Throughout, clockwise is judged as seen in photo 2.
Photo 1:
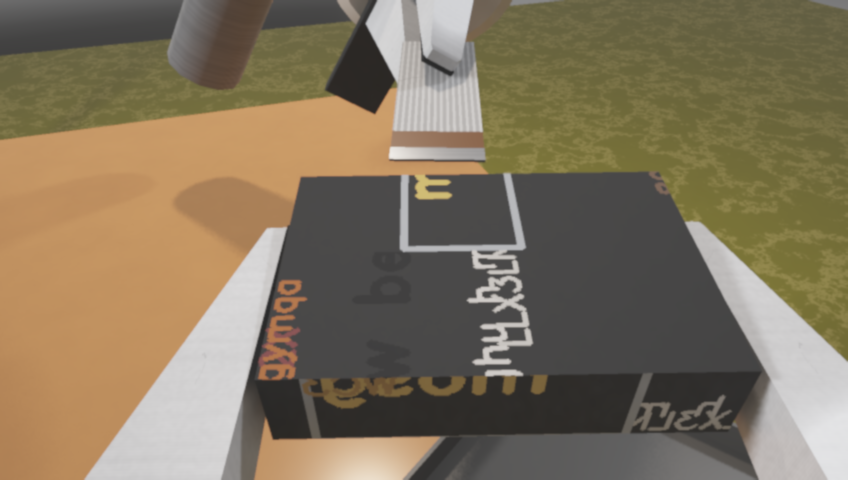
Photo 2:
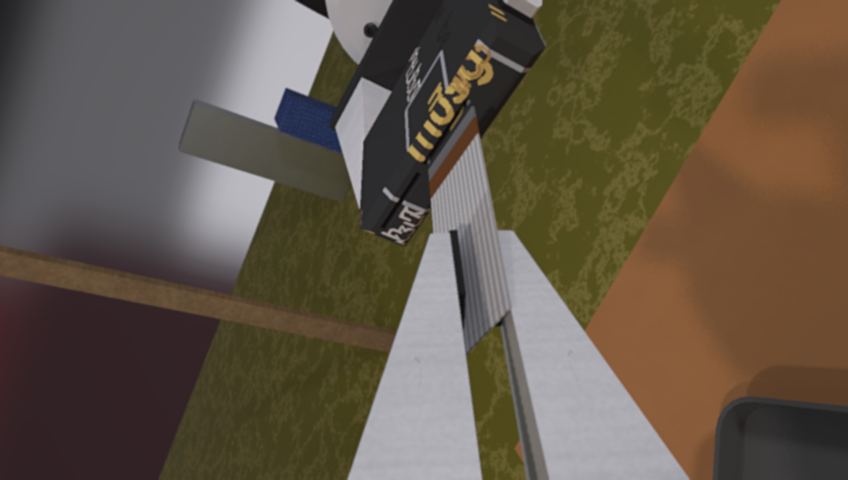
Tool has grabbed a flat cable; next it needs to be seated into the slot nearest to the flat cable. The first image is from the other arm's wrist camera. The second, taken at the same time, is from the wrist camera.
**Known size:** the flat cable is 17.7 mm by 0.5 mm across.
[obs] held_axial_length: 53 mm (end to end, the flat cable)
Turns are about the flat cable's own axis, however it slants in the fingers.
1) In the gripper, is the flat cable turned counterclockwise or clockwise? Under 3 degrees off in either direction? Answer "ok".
Clockwise
